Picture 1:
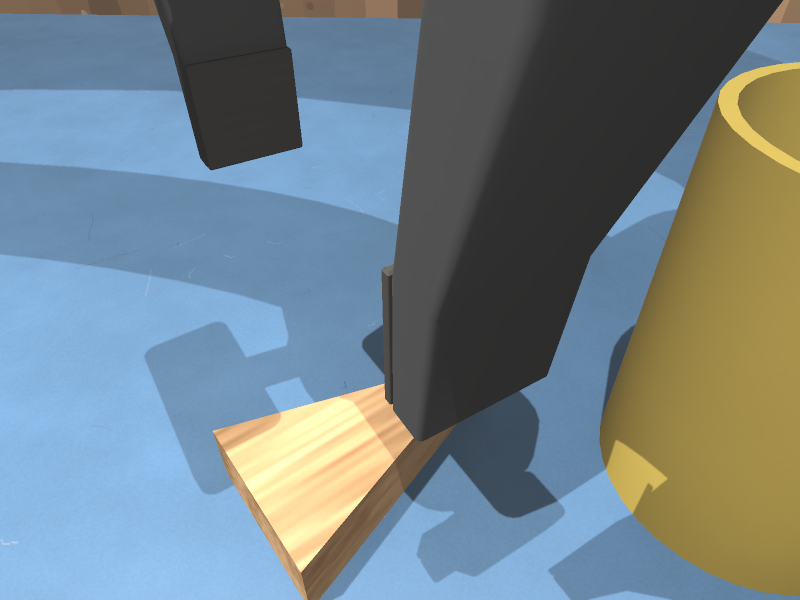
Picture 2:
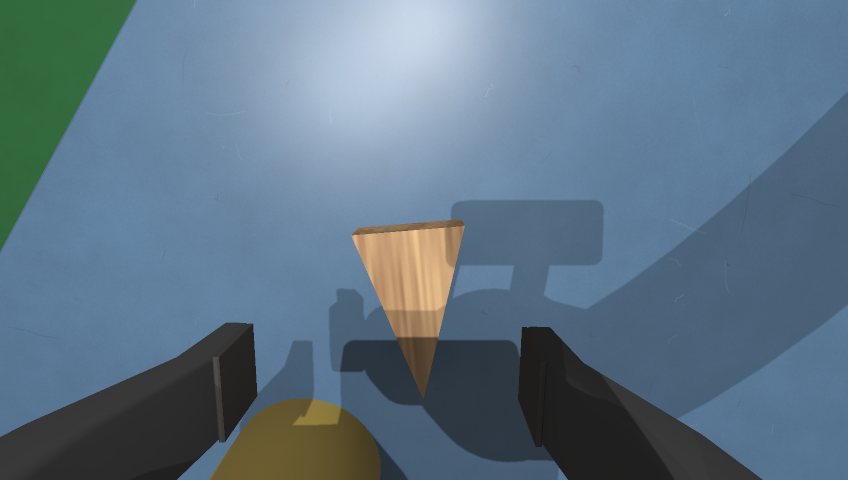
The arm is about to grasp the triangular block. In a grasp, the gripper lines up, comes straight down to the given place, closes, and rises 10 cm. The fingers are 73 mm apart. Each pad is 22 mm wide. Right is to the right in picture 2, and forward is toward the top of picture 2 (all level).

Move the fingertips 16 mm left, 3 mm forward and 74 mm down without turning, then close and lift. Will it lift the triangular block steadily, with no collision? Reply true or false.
false

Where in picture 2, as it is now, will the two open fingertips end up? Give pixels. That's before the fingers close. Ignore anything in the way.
[280, 278] and [448, 280]

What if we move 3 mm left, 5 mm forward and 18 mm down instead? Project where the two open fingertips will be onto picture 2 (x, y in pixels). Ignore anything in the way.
[266, 318] and [500, 322]

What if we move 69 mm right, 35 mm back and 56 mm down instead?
[480, 380] and [658, 383]

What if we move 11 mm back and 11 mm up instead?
[242, 417] and [526, 421]

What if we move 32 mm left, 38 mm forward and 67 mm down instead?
[231, 198] and [411, 200]

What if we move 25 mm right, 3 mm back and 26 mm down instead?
[360, 334] and [580, 337]

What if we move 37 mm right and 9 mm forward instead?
[387, 329] and [655, 333]

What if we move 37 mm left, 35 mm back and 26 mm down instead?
[182, 421] and [393, 424]
